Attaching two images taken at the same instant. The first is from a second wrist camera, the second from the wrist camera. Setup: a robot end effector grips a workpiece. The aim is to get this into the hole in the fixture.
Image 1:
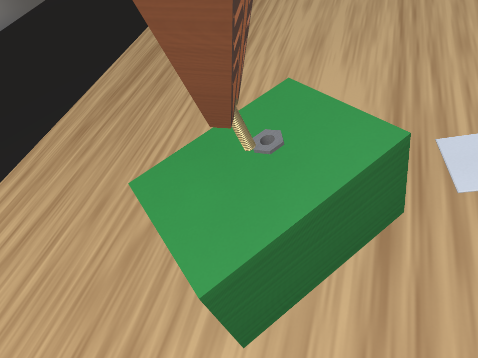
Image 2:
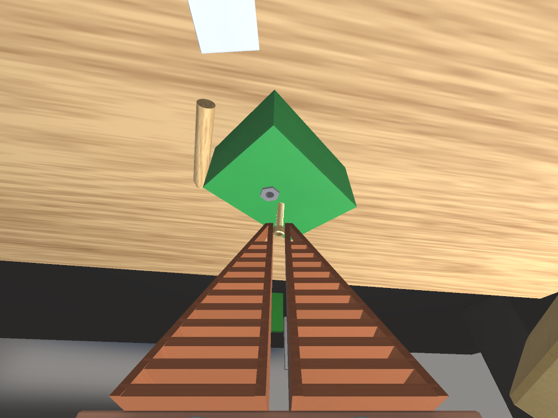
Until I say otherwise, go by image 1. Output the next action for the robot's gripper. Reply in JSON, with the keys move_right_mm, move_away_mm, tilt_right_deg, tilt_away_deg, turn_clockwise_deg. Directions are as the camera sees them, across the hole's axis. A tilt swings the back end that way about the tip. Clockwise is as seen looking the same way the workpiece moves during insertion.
{"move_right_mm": 5.8, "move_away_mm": 4.8, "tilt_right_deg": 7, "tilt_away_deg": -7, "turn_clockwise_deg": 0}
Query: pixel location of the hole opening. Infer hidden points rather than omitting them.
(267, 139)
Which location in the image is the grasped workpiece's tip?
(250, 147)
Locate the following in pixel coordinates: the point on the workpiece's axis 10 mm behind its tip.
(236, 121)
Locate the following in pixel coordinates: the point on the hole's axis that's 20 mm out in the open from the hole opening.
(250, 87)
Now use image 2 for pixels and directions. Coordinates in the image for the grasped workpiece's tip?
(281, 204)
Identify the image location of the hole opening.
(269, 194)
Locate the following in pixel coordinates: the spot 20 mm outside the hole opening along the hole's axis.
(268, 222)
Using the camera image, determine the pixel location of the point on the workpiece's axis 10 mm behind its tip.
(279, 219)
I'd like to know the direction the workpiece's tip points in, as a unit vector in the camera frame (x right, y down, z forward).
[0.08, -0.84, 0.53]
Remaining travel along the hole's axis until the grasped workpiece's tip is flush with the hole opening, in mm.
3.5 mm
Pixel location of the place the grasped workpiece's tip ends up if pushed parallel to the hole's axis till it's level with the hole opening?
(281, 199)
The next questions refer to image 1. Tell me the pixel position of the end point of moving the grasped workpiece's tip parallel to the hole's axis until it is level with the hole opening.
(253, 155)
